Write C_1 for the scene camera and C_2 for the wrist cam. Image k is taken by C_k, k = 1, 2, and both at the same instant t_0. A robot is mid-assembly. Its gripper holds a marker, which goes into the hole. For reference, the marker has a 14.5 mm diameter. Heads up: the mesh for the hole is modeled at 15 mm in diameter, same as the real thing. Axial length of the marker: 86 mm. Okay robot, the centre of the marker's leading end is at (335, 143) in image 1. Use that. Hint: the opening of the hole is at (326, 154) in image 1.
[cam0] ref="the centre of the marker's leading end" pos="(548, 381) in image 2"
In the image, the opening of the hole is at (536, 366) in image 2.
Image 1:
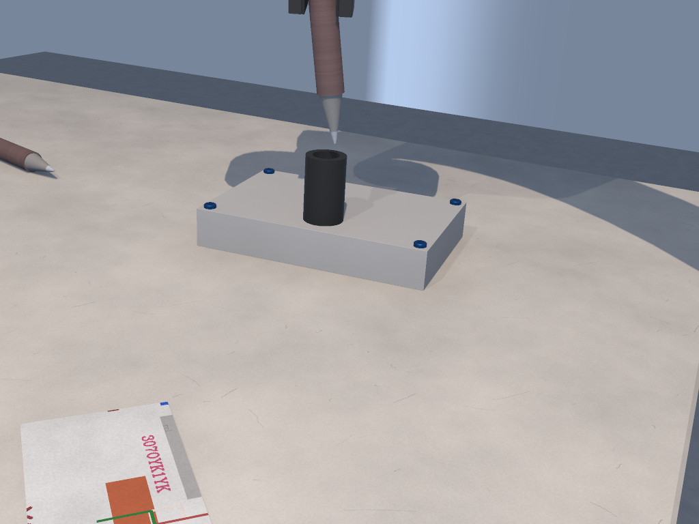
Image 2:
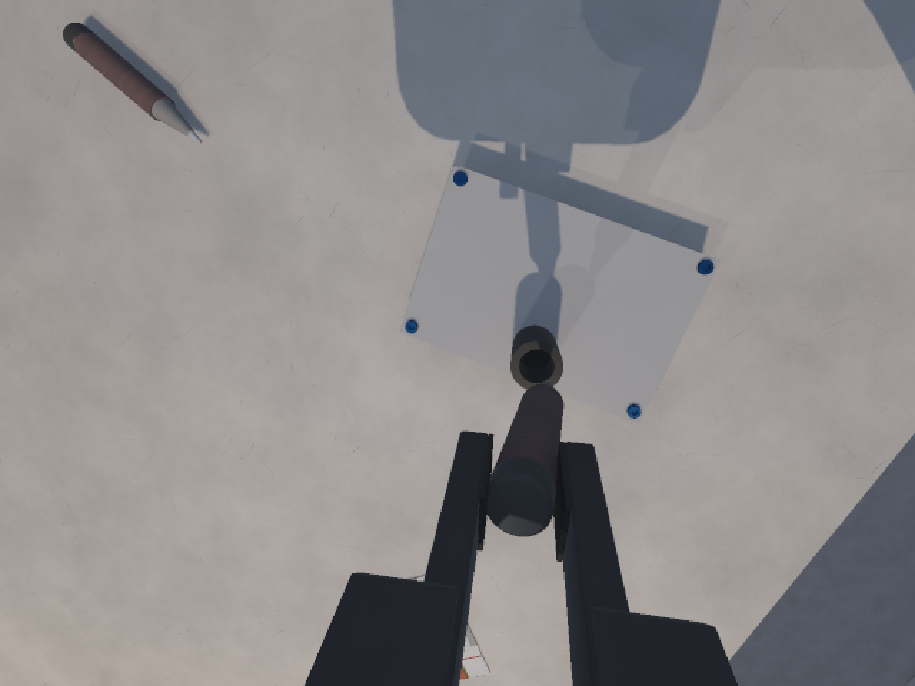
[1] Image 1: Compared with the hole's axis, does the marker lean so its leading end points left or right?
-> Right

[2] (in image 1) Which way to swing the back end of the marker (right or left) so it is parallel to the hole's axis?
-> Right

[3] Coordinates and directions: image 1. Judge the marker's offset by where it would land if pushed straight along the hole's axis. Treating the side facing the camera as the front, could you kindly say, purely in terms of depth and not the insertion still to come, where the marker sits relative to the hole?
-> In front of it

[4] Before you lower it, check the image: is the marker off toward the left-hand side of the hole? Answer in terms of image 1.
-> No

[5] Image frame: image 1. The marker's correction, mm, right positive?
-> -4.3 mm
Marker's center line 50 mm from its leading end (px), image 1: (326, 47)
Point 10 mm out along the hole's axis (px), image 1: (327, 136)
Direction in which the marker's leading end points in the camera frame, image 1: [0.08, 0.92, 0.38]
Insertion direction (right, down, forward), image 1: [-0.06, 0.92, 0.39]
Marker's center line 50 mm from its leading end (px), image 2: (535, 433)
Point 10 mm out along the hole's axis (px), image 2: (537, 373)
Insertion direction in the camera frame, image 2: [0.12, -0.20, 0.97]
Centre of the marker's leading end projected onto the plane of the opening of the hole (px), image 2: (546, 375)
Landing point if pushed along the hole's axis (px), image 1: (334, 157)

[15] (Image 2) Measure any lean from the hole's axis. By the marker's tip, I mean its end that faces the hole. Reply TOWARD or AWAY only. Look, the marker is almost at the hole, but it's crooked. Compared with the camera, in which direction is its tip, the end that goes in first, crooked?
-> AWAY

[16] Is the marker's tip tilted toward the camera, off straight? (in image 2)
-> No.

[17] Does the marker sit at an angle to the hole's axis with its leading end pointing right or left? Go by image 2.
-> Right

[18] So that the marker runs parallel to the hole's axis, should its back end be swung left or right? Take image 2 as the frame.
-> Right

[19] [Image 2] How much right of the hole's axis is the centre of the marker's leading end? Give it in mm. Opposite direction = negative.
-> 3.6
